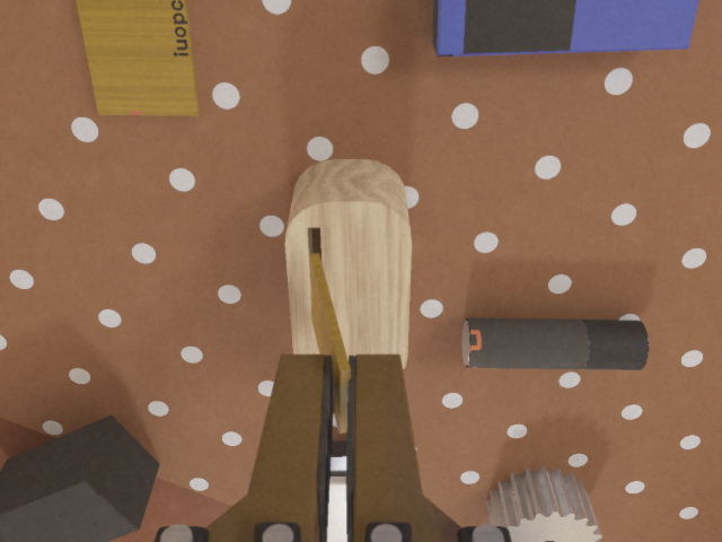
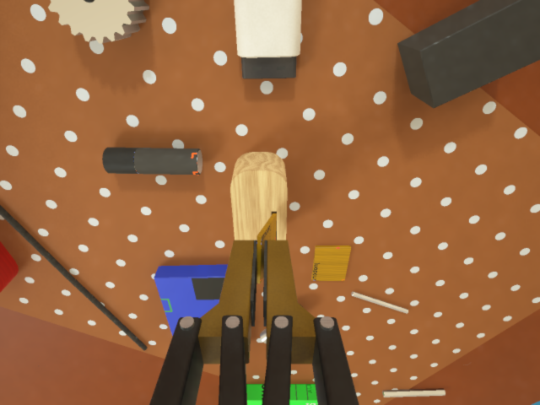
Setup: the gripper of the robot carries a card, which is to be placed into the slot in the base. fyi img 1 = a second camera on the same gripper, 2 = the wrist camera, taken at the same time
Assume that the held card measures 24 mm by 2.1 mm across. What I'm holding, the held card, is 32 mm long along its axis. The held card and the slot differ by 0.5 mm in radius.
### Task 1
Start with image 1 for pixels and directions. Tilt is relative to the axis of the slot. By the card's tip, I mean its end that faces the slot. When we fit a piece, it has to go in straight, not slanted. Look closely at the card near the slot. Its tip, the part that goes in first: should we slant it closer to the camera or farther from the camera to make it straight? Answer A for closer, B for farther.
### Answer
B

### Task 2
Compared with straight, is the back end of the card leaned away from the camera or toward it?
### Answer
Away from the camera

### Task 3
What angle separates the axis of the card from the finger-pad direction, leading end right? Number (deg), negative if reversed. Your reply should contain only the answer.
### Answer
-13
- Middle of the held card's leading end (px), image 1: (315, 288)
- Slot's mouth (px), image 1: (316, 272)
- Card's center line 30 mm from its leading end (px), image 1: (342, 395)
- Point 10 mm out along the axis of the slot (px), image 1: (313, 296)
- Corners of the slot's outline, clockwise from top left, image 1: (307, 227), (320, 227), (324, 314), (312, 314)
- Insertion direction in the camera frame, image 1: [0.00, -0.54, 0.84]
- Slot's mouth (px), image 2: (274, 229)
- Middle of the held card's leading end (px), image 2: (274, 233)
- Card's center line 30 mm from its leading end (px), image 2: (259, 258)
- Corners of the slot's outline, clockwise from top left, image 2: (271, 211), (276, 211), (276, 246), (271, 246)
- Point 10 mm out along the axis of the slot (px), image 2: (274, 241)
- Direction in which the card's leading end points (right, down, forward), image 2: [0.23, -0.28, 0.93]
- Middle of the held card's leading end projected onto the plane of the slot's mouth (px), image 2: (274, 228)
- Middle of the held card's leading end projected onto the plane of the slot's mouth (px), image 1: (316, 276)
